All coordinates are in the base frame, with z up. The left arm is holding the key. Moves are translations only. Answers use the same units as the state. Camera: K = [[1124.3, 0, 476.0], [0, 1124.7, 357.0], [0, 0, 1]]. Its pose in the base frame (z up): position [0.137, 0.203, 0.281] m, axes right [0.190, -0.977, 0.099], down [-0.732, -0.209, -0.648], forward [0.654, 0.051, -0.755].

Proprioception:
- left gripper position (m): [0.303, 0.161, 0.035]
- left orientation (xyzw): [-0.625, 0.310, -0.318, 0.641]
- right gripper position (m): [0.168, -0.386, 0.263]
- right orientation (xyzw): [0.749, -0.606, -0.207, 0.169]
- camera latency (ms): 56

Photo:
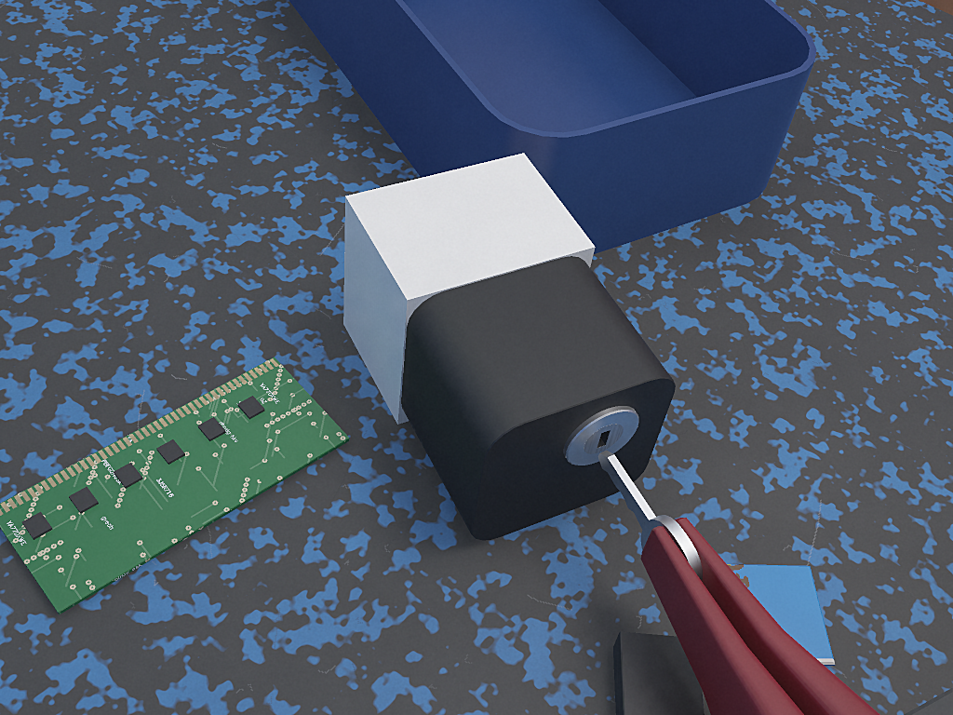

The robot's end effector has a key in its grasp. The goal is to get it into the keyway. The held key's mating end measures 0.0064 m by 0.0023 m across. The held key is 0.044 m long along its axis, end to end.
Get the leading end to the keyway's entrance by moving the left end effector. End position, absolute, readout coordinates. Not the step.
[0.306, 0.161, 0.037]
